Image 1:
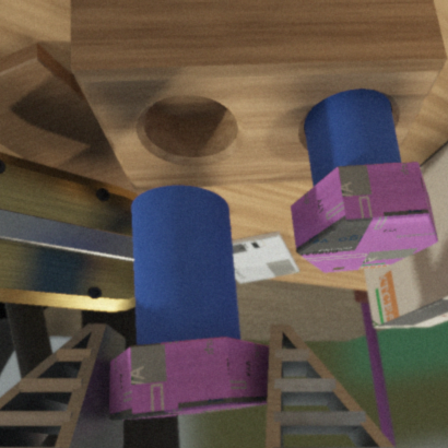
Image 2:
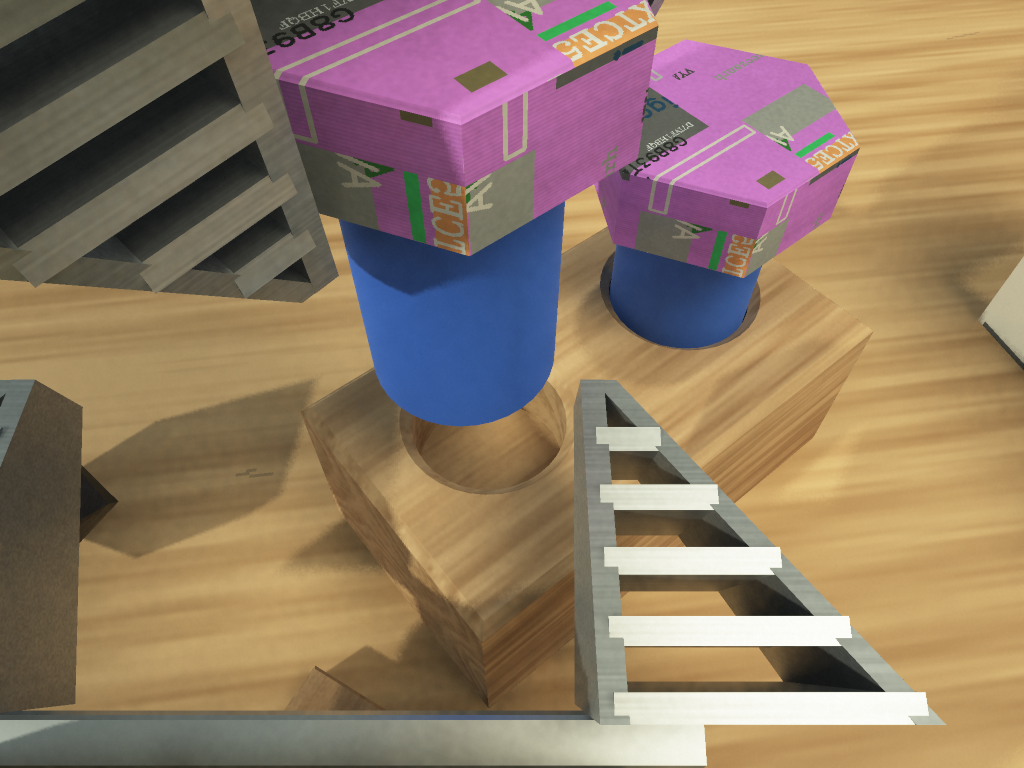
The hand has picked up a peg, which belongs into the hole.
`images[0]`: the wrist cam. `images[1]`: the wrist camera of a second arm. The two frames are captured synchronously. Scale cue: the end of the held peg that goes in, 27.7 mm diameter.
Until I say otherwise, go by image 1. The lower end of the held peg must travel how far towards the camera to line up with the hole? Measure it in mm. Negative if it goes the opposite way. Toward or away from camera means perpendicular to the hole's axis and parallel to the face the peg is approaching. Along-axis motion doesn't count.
2
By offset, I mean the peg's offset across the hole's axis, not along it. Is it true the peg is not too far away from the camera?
No
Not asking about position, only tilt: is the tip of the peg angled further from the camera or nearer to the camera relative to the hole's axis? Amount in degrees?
nearer, 1 degree
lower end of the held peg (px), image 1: (181, 210)
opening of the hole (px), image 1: (192, 135)
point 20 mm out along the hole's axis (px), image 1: (197, 194)
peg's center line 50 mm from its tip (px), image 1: (192, 380)
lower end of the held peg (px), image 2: (464, 349)
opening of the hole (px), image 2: (488, 414)
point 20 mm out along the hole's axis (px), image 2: (485, 346)
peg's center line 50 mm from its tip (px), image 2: (439, 53)
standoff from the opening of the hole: 24 mm
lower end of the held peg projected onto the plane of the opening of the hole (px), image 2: (471, 433)
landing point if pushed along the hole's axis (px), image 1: (176, 138)
